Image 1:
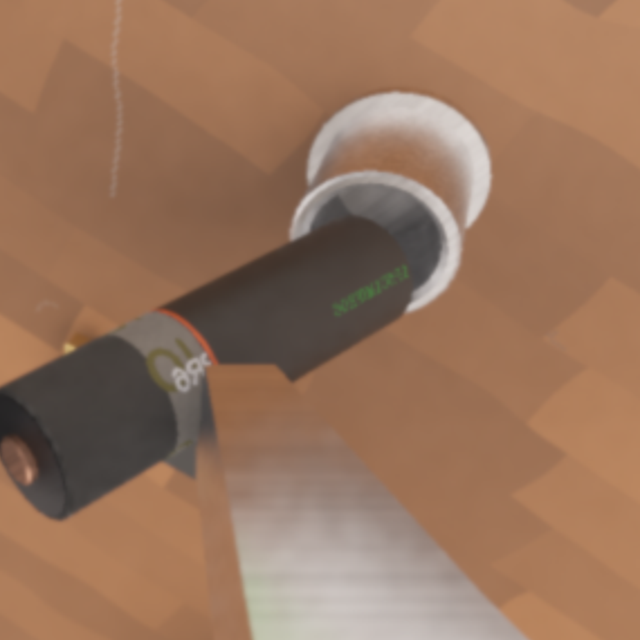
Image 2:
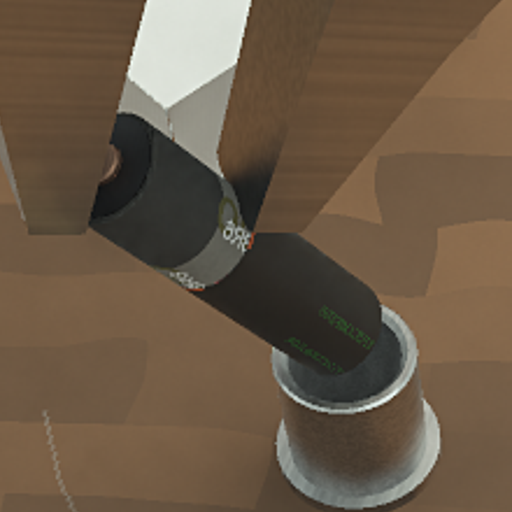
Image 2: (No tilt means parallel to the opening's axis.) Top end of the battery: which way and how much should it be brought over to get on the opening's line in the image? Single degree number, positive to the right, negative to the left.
29°

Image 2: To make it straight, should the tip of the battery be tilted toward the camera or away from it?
The tip should be tilted 9° toward the camera.

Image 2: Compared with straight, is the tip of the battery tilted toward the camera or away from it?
The tip is tilted 9° away from the camera.

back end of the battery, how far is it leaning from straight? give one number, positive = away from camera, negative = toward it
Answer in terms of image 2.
-9°
